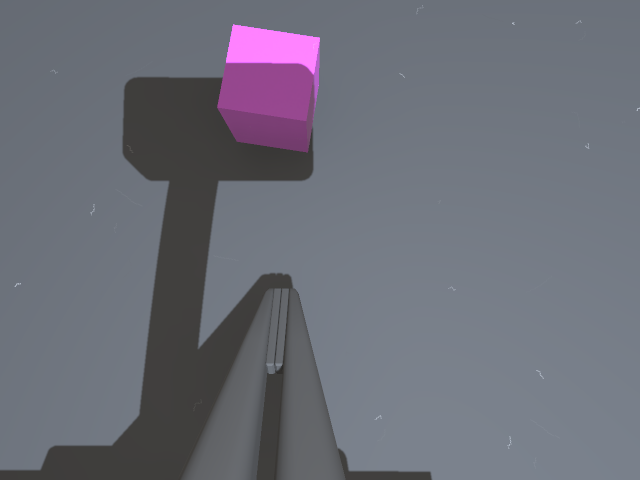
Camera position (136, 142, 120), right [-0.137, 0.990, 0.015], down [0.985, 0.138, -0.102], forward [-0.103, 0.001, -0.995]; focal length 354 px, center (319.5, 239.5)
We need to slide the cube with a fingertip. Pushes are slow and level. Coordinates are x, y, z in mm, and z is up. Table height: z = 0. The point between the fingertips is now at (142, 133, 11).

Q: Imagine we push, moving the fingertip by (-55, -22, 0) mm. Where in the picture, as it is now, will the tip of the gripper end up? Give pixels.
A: (238, 112)

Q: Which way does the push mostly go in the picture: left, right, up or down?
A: up

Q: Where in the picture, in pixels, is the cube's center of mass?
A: (274, 94)

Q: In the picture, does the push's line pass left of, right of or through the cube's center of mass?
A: Left of it

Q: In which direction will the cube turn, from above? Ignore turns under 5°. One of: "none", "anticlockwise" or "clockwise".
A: clockwise
